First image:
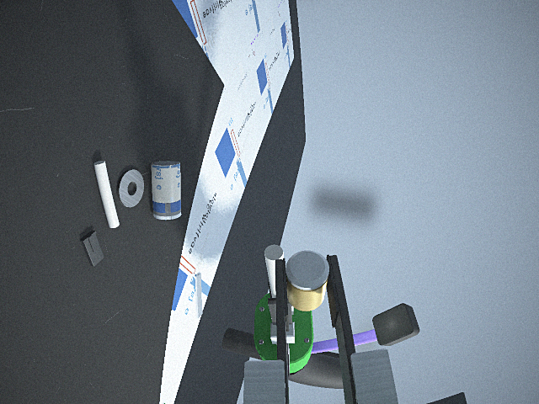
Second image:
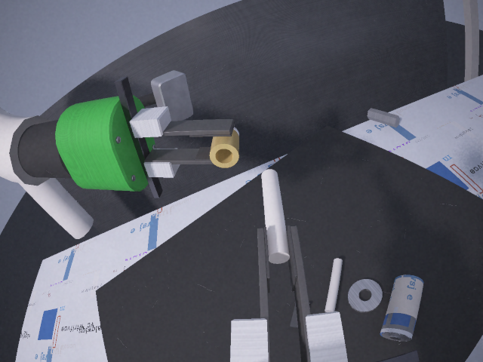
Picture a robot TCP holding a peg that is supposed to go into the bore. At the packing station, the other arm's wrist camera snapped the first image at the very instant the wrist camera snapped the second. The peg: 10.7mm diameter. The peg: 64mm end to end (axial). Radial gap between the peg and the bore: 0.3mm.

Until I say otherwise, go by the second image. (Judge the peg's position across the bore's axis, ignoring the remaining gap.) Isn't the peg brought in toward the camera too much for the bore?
No
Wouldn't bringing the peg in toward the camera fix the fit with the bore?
Yes
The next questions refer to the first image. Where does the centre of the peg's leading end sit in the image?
(273,252)
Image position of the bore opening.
(305,294)
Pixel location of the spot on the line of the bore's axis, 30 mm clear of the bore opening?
(304,315)
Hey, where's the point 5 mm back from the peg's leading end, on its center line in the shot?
(274,257)
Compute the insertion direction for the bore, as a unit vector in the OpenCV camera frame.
[-0.09, -0.68, -0.72]
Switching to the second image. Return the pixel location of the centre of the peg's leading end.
(269,175)
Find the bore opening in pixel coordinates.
(224,156)
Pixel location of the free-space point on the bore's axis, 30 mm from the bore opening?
(220,187)
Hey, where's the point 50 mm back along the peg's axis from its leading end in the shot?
(276,236)
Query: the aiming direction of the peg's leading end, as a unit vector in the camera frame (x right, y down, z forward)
[0.01, -0.66, 0.75]
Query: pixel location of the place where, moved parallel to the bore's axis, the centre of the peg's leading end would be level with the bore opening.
(269,173)
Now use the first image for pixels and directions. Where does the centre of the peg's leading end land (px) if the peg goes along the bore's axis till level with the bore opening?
(273,249)
